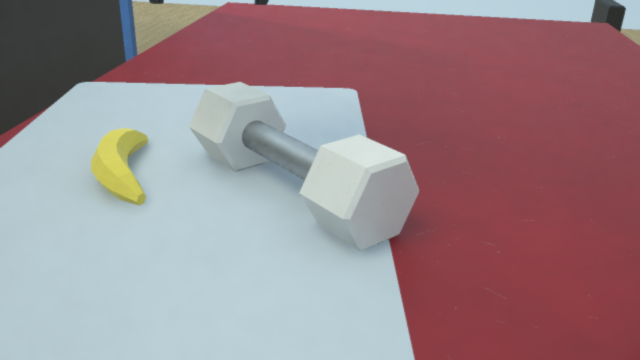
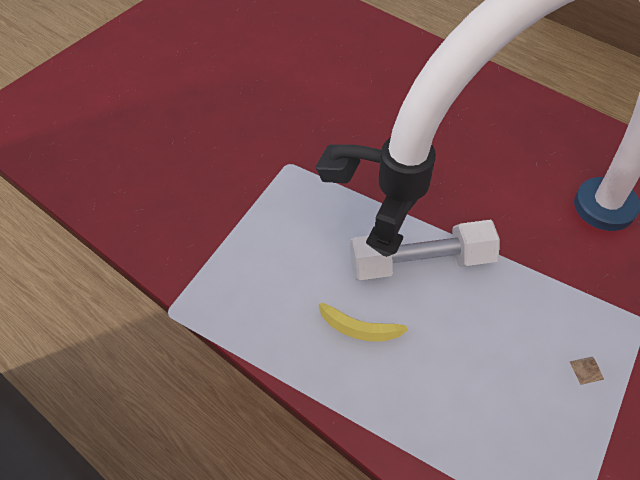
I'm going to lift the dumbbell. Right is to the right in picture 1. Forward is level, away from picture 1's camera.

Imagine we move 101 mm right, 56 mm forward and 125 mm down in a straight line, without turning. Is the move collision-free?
No.
